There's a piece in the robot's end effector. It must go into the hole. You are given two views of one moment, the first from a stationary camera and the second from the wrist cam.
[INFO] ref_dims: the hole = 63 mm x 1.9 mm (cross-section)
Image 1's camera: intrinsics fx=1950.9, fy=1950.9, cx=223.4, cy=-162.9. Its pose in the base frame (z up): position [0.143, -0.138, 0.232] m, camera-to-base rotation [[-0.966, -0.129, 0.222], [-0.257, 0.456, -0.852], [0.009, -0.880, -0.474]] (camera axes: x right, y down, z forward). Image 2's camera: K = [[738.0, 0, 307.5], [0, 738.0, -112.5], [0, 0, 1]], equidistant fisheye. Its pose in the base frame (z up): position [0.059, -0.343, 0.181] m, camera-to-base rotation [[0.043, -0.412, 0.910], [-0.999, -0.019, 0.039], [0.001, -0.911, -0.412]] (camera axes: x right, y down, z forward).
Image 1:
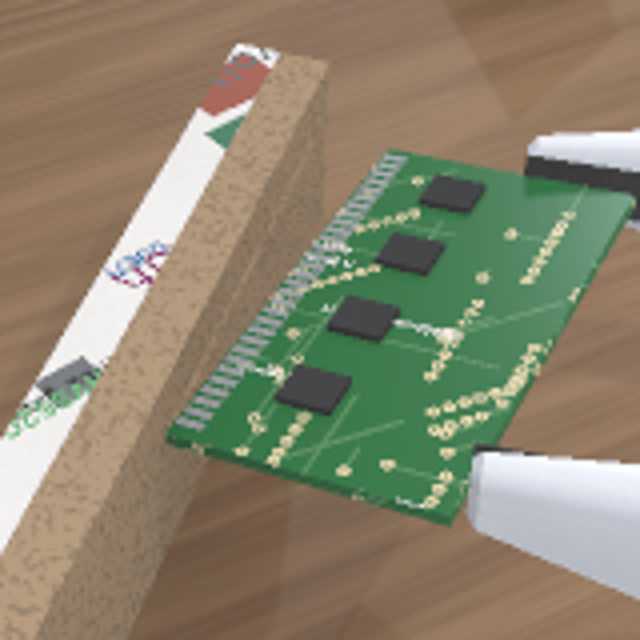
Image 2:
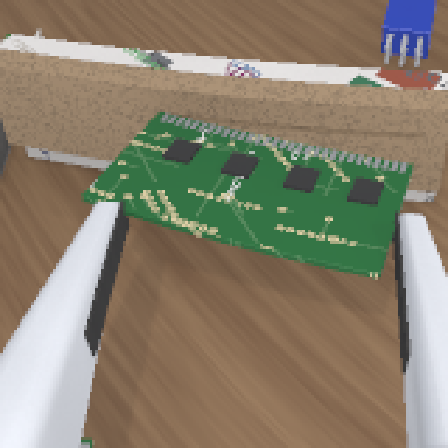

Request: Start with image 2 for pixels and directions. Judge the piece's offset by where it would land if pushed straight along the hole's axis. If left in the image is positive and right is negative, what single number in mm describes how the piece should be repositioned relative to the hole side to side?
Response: -1.8 mm
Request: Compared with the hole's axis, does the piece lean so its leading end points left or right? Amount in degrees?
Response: Right, 11 degrees
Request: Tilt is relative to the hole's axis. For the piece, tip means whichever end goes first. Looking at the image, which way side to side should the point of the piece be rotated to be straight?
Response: Left
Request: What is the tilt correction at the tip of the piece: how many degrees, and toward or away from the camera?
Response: 8° toward the camera
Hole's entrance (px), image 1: (248, 269)
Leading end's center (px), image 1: (286, 282)
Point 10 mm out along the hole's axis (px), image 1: (320, 286)
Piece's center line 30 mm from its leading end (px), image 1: (500, 332)
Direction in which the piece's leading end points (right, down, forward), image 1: [-0.86, -0.10, 0.50]
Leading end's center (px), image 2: (280, 141)
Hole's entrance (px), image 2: (291, 128)
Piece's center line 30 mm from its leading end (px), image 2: (233, 219)
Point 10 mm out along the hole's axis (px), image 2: (285, 157)
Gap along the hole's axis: 5.8 mm
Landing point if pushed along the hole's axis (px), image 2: (284, 124)
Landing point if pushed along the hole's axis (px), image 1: (244, 272)
